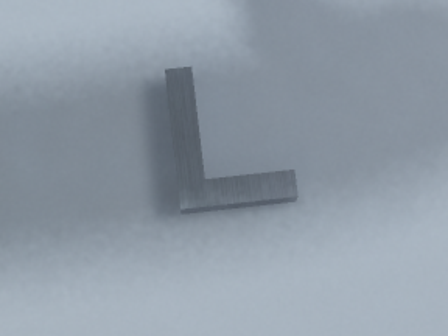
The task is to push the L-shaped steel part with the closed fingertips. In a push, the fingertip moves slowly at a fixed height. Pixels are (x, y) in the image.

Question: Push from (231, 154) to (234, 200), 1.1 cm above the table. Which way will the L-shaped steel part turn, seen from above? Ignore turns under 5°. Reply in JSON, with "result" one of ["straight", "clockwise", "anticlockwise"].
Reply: {"result": "clockwise"}
